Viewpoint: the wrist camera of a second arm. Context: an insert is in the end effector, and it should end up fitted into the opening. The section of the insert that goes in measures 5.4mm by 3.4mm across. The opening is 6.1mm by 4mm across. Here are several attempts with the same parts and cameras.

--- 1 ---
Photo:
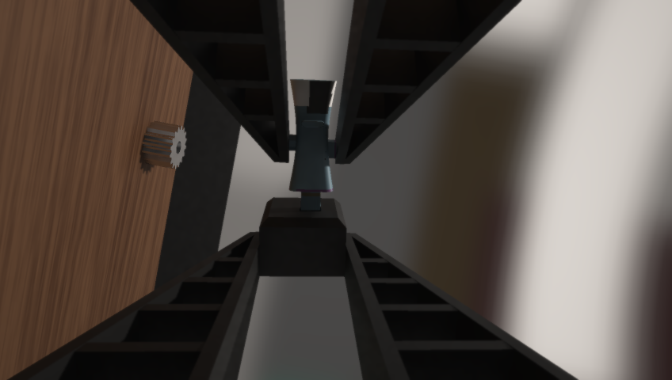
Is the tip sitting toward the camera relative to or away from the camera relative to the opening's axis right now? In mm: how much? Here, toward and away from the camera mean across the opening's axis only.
0.0 mm
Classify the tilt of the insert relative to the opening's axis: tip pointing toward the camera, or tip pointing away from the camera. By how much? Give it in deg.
0°
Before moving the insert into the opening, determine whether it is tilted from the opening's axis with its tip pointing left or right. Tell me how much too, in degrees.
0°
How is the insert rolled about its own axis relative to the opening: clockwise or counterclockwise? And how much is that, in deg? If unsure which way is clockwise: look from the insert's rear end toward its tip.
0°
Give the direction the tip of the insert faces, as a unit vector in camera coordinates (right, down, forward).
[-0.03, 0.97, 0.24]
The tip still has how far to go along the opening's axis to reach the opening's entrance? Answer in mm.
0.2 mm

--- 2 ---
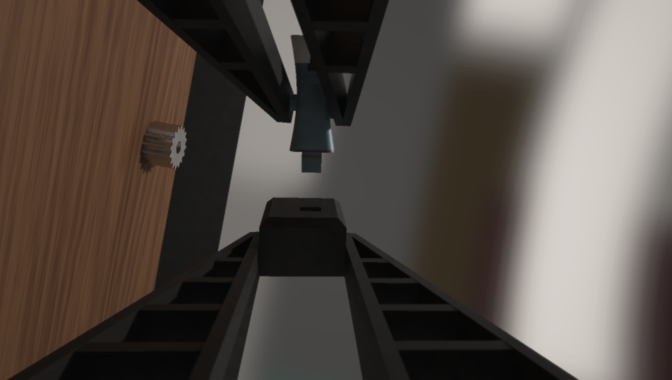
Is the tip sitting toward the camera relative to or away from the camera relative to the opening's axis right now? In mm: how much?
Toward, 0.2 mm
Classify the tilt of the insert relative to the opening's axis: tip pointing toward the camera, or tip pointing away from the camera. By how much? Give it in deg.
0°
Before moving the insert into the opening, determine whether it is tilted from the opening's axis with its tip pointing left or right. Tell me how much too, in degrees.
0°
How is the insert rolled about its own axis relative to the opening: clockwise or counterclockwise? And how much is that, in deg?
0°
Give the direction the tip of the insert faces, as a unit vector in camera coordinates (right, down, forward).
[-0.03, 0.97, 0.24]
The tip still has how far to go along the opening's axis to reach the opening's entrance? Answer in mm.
10.9 mm

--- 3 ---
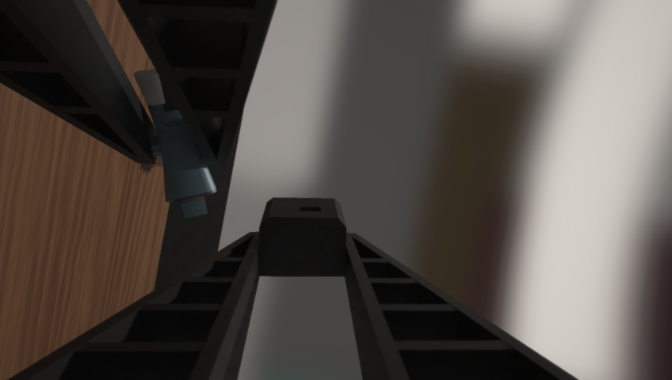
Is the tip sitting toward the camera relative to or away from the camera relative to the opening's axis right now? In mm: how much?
Toward, 9.6 mm
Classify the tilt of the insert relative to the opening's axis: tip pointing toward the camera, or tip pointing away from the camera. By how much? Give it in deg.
Away, 7°
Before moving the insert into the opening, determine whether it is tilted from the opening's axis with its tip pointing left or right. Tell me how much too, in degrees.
Right, 9°
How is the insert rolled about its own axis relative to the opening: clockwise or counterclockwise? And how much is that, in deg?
Counterclockwise, 17°
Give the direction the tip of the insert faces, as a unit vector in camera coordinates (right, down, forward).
[0.09, 0.92, 0.38]
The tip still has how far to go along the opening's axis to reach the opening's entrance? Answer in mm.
2.1 mm

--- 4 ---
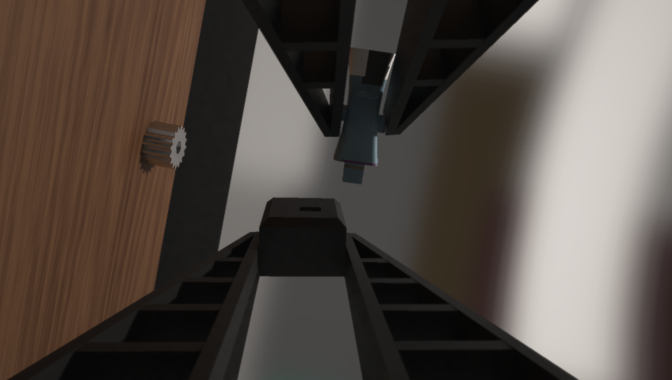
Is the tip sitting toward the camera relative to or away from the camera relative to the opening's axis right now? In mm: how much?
Away, 0.6 mm
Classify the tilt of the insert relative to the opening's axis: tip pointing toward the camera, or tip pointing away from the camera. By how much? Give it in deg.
0°
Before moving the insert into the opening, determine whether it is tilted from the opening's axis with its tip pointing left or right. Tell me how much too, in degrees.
Left, 6°
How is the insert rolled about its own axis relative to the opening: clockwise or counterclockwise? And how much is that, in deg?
Clockwise, 3°
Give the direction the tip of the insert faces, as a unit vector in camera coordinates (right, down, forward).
[-0.14, 0.96, 0.24]
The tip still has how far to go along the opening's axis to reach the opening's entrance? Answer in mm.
8.1 mm

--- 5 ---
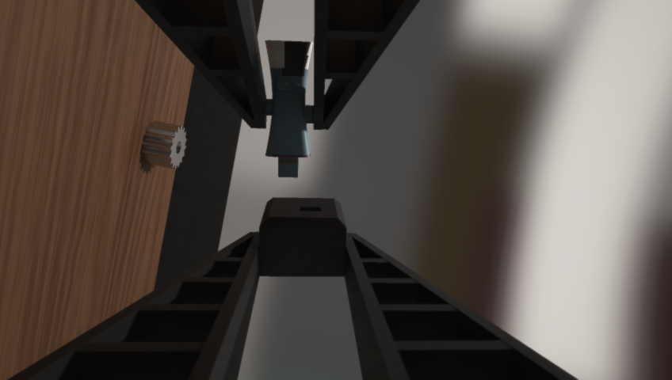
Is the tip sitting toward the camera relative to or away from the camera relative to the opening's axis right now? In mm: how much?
Toward, 0.1 mm
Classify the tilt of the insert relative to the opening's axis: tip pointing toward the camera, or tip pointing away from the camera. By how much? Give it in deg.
0°
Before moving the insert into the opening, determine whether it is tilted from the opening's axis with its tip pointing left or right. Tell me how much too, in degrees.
0°
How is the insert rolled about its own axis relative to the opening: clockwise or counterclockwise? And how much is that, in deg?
Clockwise, 1°
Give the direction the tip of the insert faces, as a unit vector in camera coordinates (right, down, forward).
[-0.03, 0.97, 0.24]
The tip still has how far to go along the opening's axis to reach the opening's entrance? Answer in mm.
9.4 mm

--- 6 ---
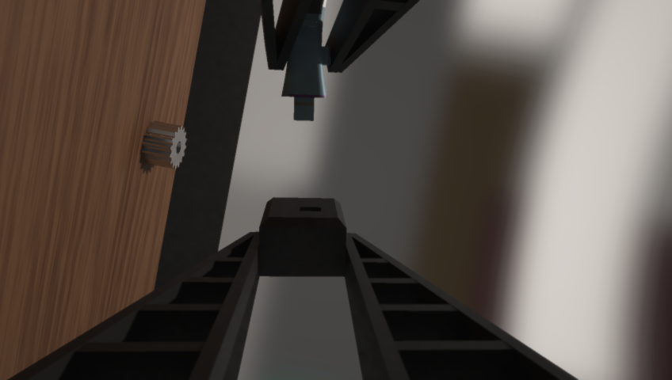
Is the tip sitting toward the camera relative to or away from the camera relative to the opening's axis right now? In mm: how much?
Away, 1.5 mm
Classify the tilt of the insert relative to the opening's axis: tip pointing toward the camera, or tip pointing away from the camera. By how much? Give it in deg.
Toward, 2°
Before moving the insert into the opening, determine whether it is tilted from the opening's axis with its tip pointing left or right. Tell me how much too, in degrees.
0°
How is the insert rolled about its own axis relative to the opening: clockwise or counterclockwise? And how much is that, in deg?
Counterclockwise, 1°
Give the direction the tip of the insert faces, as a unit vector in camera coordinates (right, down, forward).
[-0.03, 0.98, 0.20]
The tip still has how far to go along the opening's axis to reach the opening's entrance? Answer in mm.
24.6 mm

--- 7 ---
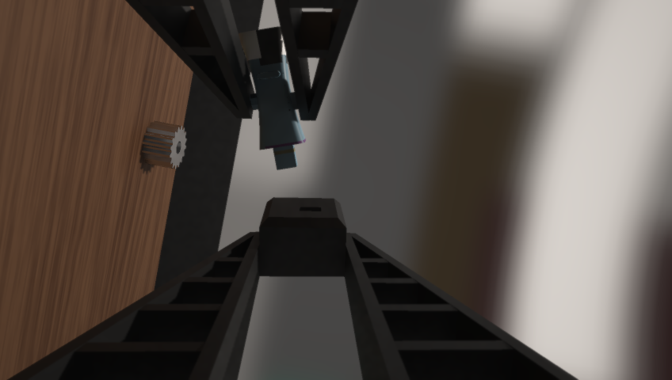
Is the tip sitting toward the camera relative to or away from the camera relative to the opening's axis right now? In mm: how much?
Toward, 2.3 mm
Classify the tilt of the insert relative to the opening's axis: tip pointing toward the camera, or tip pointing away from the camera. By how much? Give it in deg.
Toward, 4°
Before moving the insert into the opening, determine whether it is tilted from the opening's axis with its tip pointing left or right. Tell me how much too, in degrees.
Right, 11°
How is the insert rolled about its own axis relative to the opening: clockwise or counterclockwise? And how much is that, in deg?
Clockwise, 3°
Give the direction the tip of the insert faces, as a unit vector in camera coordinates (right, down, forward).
[0.16, 0.97, 0.18]
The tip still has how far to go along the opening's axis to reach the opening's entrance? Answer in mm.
12.2 mm
